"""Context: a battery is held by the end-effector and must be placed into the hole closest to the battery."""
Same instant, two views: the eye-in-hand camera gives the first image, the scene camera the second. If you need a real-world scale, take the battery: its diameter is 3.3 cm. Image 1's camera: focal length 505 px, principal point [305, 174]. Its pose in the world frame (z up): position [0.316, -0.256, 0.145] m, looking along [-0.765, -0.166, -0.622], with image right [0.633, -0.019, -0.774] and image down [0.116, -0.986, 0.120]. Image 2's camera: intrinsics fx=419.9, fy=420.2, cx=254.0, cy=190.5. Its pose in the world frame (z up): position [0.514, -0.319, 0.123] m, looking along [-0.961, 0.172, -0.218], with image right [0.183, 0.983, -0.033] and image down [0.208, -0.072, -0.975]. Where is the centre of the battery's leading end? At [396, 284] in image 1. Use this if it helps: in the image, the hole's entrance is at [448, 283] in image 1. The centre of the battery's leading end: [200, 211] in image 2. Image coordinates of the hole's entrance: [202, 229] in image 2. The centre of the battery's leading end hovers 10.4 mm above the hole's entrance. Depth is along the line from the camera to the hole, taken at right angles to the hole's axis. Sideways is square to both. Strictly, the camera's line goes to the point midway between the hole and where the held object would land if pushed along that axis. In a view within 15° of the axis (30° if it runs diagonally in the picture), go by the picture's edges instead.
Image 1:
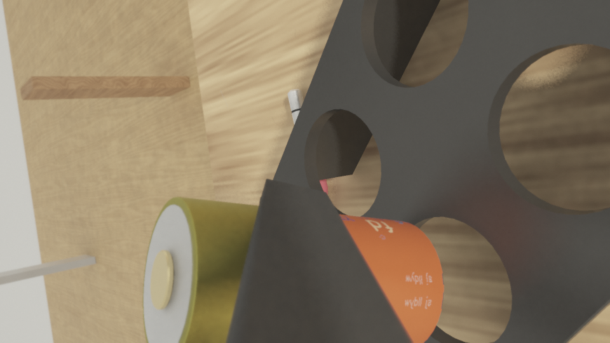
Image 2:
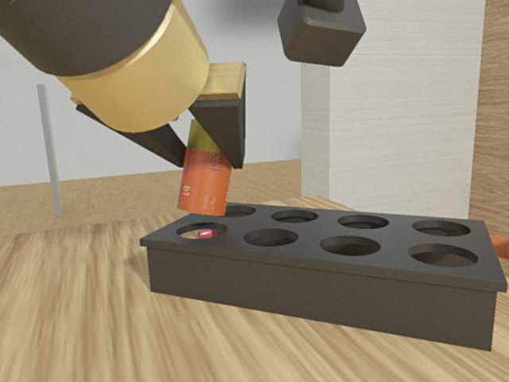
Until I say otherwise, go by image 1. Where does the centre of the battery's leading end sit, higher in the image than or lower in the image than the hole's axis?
higher

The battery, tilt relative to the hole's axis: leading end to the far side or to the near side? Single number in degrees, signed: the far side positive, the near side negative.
0

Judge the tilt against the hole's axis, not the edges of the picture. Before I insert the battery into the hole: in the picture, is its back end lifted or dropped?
Lifted

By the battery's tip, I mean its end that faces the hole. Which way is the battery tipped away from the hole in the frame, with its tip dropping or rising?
dropping

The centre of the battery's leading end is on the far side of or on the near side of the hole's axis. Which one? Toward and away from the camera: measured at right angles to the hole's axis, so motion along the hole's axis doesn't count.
far side

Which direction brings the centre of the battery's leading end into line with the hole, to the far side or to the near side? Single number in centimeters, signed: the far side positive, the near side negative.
-0.72
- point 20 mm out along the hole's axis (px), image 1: [397, 304]
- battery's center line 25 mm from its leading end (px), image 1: [316, 282]
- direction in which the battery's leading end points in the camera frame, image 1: [0.84, 0.13, 0.52]
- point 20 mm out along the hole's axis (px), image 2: [200, 201]
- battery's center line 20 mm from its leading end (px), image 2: [205, 183]
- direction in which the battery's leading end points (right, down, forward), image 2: [-0.17, 0.99, 0.03]
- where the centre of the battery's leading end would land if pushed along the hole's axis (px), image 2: [201, 226]
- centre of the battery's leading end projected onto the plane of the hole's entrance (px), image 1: [421, 274]

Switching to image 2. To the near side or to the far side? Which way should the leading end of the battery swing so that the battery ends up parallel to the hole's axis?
far side

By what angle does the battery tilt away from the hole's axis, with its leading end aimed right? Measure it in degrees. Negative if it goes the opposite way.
-13

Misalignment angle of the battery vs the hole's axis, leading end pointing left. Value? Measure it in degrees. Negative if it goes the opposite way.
13
